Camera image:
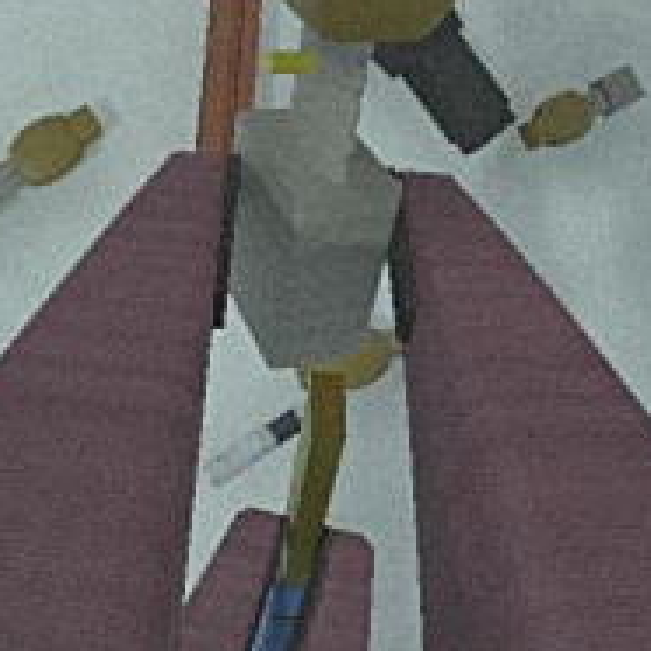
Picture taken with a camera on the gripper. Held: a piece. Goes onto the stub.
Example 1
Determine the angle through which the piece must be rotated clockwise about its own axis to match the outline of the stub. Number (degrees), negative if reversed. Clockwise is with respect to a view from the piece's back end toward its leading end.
22.3

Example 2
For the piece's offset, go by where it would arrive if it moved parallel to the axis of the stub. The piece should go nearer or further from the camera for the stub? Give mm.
Nearer, 2 mm.

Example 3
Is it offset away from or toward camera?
Away

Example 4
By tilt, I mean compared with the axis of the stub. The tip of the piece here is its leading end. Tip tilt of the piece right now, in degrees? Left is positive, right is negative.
+1.7°

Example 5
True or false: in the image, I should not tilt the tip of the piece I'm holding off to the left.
True
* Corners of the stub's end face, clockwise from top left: [310, 370], [344, 372], [347, 439], [311, 437]
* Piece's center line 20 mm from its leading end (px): [311, 172]
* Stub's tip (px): [328, 404]

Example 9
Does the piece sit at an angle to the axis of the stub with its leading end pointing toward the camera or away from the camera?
Toward
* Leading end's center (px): [287, 310]

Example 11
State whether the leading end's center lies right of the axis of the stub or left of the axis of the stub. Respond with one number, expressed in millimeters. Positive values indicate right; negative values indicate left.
-7

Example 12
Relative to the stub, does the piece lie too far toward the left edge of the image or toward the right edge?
It lies too far toward the left edge.

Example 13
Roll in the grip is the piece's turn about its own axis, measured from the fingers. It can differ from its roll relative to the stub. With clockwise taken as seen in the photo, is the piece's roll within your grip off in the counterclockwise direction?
Yes

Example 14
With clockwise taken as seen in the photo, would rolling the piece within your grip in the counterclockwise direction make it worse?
Yes
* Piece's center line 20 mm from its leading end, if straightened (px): [305, 177]

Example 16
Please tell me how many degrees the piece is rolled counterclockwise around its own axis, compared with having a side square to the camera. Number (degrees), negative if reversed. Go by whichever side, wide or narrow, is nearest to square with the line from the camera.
28.5
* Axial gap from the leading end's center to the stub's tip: 13 mm
